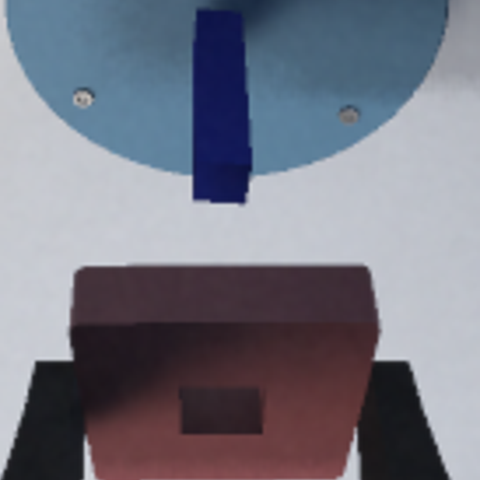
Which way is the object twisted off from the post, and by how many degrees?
Counterclockwise, 5°
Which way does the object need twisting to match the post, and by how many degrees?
Clockwise, 5°
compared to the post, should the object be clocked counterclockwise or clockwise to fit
clockwise
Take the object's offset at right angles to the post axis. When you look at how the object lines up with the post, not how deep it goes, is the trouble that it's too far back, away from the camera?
Yes
